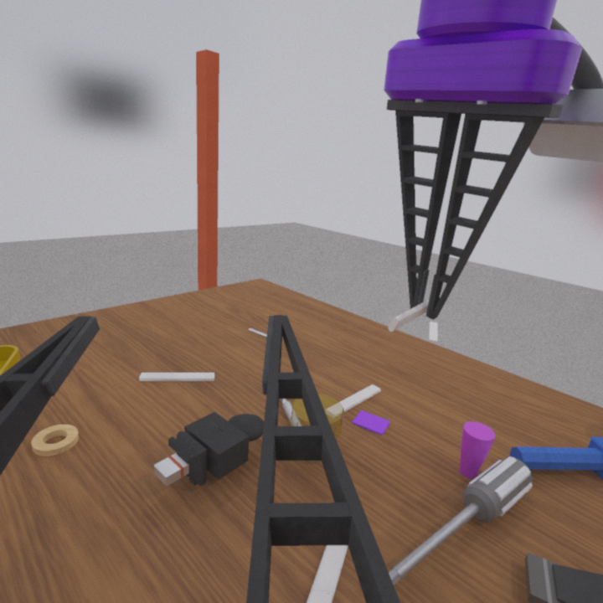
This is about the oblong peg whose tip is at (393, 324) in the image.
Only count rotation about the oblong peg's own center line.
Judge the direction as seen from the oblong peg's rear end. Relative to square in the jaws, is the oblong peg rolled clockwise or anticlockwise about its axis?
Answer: Anticlockwise
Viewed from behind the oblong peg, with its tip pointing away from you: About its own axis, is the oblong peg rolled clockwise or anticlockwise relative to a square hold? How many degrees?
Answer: 19.0° anticlockwise
